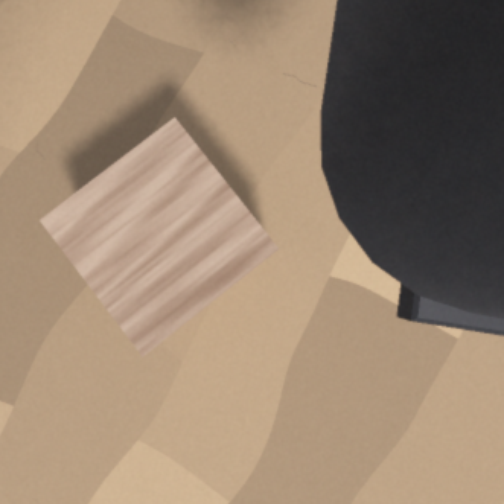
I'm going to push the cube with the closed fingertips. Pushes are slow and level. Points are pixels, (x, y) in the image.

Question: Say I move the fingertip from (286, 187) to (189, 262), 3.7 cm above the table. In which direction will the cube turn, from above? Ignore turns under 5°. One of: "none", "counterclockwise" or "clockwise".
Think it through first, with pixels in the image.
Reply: In the image, it goes mostly left.
The center of mass is at (170, 239).
The push's line passes below the center of mass.
Pushing left, below the center of mass, turns it clockwise.
Answer: clockwise
